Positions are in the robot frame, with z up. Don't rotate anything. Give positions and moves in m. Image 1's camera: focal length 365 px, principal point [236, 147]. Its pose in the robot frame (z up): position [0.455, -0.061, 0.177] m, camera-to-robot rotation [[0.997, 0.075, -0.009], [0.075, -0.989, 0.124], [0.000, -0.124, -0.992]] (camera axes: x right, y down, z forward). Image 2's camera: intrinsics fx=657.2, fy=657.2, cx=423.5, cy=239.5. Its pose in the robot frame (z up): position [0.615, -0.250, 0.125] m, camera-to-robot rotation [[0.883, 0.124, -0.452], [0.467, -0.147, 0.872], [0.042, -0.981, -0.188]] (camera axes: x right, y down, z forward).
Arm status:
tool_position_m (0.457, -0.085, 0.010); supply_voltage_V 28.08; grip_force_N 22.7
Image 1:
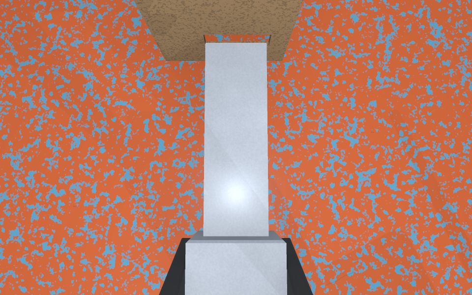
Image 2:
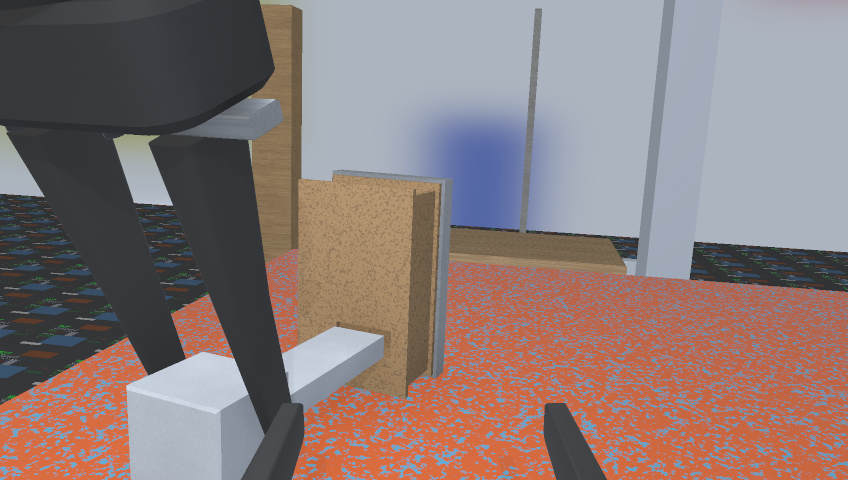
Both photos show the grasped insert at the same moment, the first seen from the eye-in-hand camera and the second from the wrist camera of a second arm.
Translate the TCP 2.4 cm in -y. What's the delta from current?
(0.000, -0.024, 0.000)
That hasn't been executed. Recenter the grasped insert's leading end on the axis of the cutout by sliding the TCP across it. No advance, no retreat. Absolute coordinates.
(0.458, -0.085, 0.010)
